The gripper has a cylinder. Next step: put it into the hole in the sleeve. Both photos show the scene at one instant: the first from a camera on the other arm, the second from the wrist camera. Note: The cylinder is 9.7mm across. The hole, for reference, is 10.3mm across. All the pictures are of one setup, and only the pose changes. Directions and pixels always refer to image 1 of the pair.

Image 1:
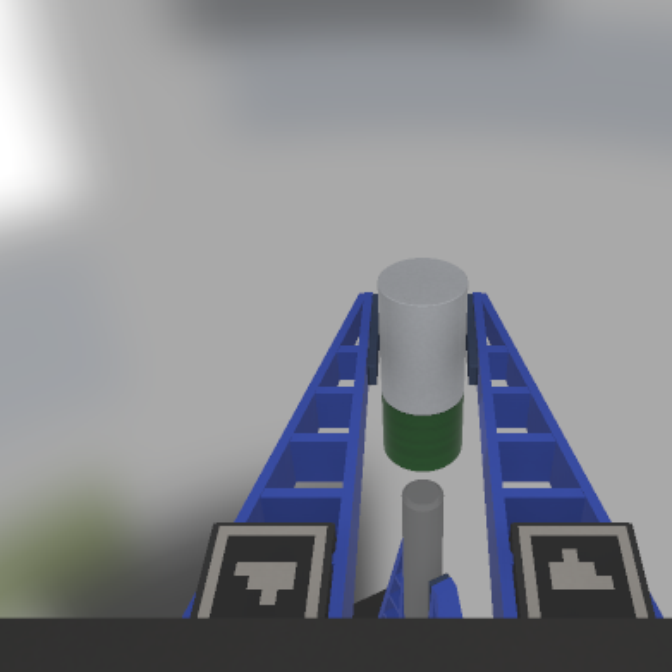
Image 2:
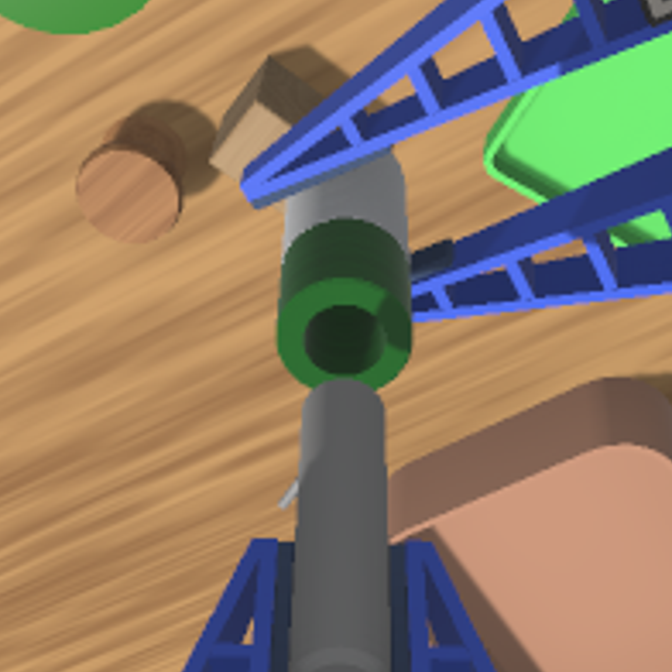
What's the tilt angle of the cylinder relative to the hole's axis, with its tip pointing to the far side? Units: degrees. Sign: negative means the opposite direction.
0
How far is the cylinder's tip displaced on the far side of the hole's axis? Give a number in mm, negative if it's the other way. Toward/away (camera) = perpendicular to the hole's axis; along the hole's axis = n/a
0.0
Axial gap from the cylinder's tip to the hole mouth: 15.1 mm

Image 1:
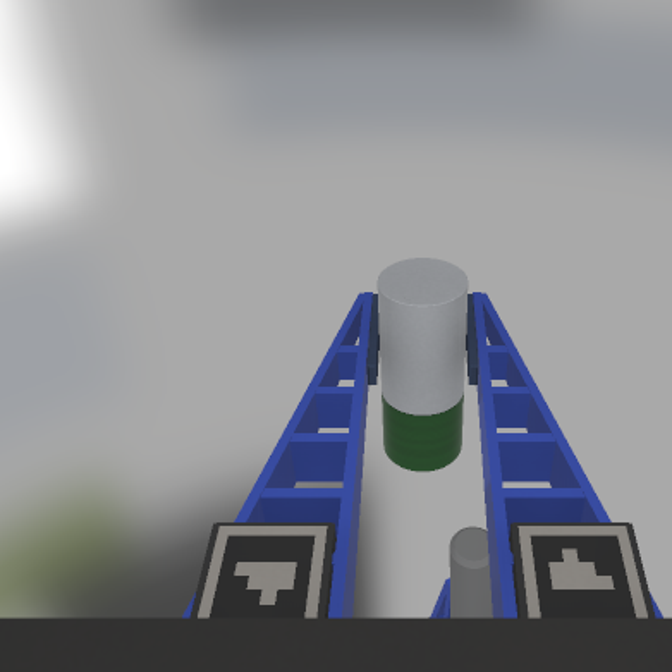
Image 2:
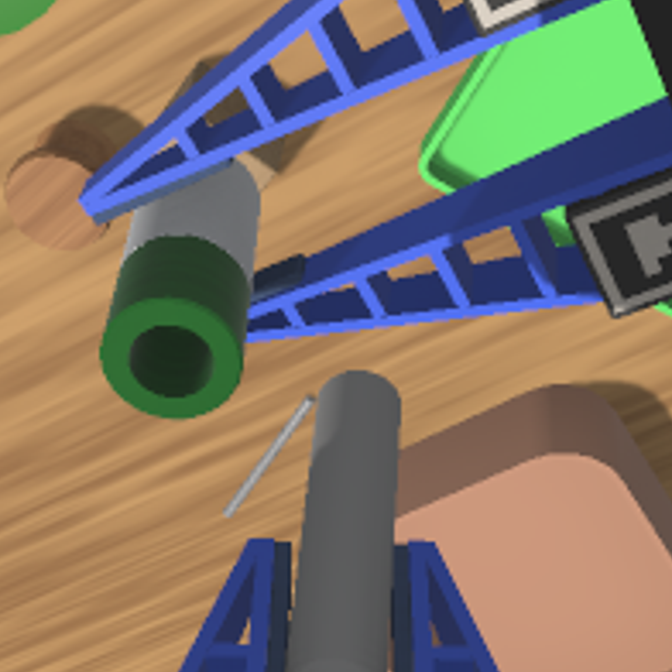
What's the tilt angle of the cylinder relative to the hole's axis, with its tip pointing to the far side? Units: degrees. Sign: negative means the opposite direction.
-4
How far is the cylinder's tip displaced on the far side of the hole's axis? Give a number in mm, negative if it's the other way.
-19.6
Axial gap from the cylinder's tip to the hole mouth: 8.1 mm

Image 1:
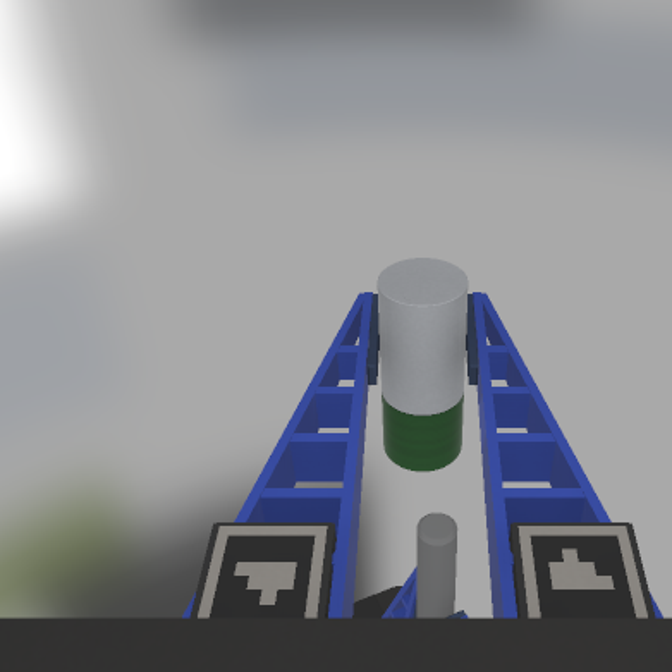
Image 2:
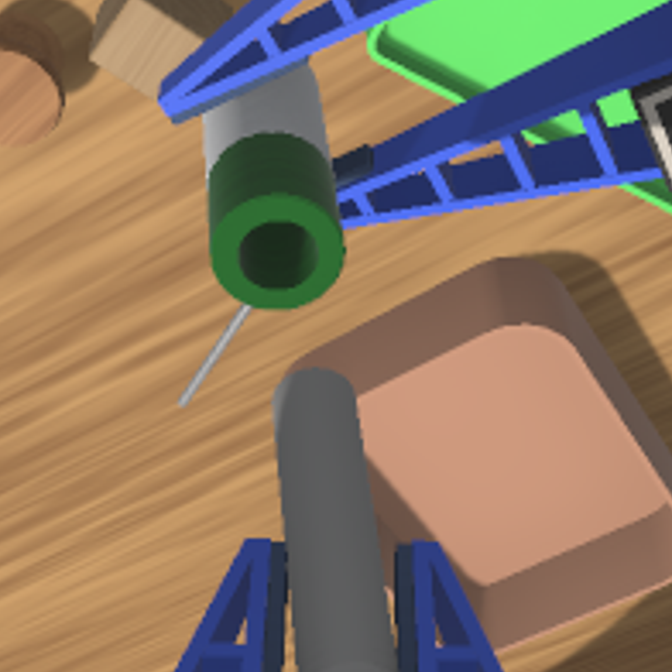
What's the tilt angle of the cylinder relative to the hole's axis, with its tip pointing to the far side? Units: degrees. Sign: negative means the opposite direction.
0
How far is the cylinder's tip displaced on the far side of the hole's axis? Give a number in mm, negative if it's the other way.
-0.9
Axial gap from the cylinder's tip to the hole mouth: 25.5 mm

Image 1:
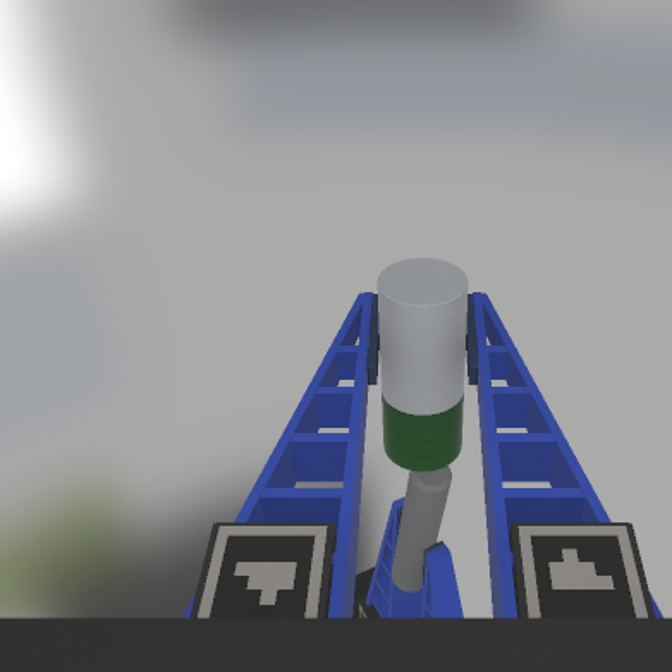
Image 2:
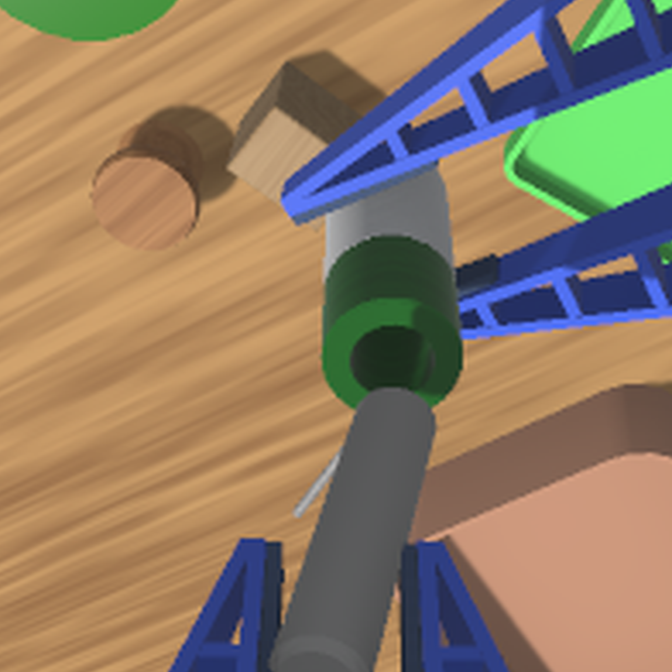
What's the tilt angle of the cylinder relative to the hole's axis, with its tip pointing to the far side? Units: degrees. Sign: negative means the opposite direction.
-8
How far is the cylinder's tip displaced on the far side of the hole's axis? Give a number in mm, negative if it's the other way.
0.7
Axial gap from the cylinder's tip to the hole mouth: 9.1 mm
